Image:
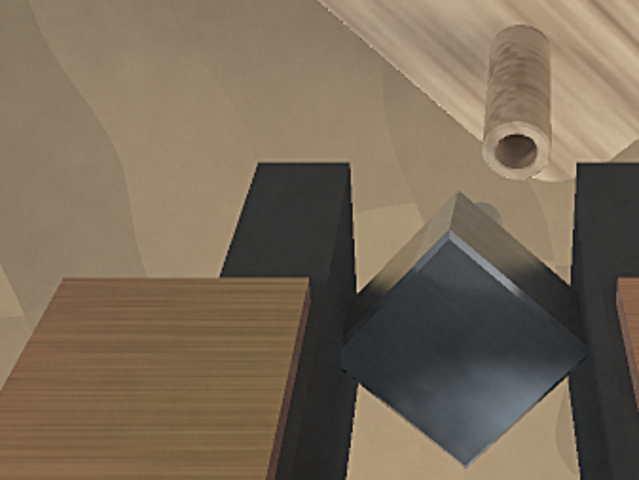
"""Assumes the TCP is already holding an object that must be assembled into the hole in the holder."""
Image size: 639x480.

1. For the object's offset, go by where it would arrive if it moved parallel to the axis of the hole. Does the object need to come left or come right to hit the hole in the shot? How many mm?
Right, 4 mm
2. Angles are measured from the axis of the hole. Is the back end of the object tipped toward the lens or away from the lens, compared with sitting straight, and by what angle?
Toward the lens, 15°
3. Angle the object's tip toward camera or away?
toward
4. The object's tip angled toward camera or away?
away
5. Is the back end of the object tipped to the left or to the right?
left
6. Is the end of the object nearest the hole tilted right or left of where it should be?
right
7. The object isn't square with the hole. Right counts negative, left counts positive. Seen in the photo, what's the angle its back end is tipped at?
2°
